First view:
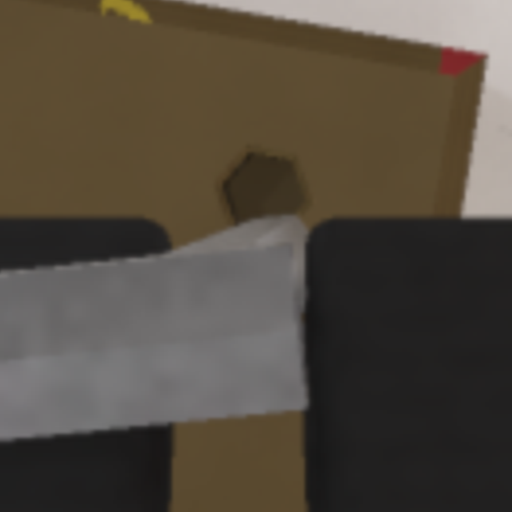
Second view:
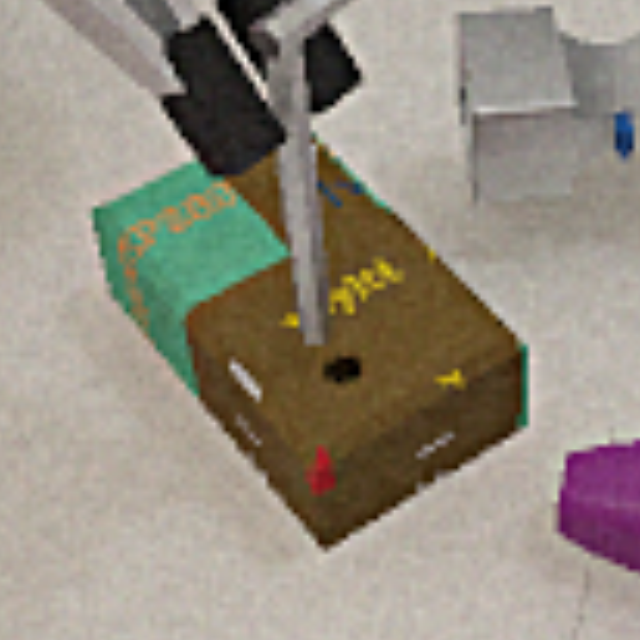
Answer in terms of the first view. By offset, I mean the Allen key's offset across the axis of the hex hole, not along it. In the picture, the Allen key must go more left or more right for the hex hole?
More left

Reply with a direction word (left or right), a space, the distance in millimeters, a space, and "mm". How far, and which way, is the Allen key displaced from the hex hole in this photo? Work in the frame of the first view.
right 1 mm

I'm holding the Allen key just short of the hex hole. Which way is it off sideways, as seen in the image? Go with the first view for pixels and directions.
Right.

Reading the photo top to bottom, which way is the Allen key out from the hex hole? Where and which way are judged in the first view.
Toward the bottom

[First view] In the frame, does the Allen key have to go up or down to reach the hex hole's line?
It has to go up in the frame.

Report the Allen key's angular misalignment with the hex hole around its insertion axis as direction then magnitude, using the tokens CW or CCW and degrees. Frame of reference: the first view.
CCW 16
